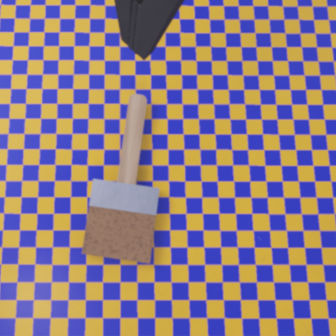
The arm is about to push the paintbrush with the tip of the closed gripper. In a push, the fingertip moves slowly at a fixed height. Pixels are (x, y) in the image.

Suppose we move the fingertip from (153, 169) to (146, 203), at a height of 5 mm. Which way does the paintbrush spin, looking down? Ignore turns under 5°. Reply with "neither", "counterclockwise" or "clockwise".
clockwise
